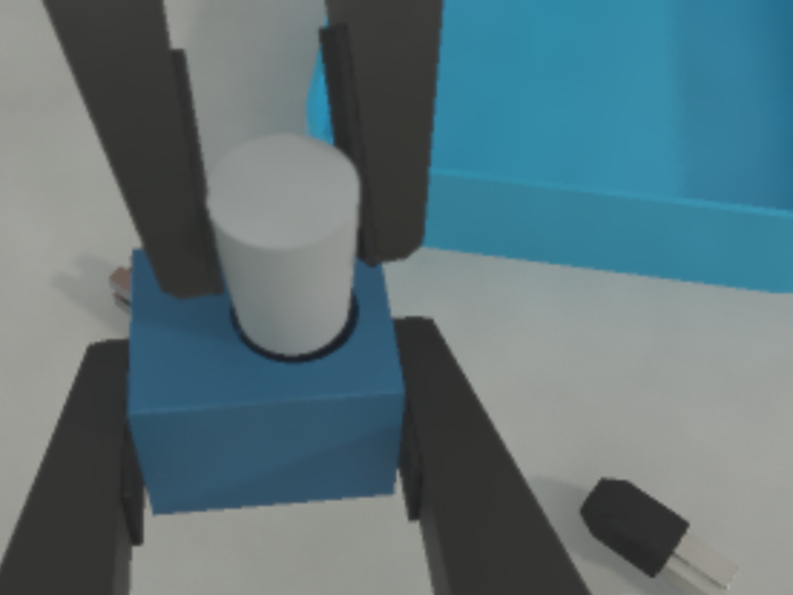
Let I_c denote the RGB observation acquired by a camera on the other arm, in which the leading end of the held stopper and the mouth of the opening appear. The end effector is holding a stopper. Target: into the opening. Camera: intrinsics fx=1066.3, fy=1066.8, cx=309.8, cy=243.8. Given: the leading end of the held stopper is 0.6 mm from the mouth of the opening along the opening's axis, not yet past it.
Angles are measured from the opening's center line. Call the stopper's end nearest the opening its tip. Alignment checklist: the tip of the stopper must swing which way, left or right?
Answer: left

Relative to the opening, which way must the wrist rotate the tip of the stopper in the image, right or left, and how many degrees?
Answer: Left, 2 degrees

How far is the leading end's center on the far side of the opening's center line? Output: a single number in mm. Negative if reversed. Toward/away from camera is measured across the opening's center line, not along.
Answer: 0

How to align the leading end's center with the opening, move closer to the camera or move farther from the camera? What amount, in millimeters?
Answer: 0 mm

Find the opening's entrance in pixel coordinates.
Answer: [294, 310]

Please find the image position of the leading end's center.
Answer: [293, 308]

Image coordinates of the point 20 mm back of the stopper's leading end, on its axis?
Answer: [284, 212]

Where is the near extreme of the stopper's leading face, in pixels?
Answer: [294, 354]

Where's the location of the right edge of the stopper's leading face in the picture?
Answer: [347, 305]

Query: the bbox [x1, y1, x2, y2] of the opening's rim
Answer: [230, 261, 358, 363]

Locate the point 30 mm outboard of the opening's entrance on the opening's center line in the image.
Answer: [289, 149]

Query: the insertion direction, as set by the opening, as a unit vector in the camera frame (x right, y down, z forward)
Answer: [0.01, 0.66, 0.75]

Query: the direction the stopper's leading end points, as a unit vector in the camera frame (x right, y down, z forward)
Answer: [0.04, 0.62, 0.78]

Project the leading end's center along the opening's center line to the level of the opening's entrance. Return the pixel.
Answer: [293, 310]
